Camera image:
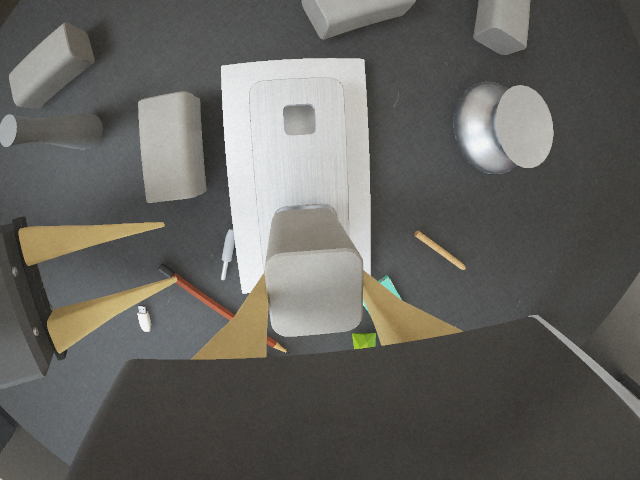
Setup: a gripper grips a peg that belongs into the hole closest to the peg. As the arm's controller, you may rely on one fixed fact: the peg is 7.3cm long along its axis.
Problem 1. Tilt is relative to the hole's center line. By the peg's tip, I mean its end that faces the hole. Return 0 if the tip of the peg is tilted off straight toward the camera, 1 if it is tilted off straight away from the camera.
0

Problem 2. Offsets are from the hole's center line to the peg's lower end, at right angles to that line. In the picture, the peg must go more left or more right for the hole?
More right

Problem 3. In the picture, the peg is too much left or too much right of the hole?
Too much left
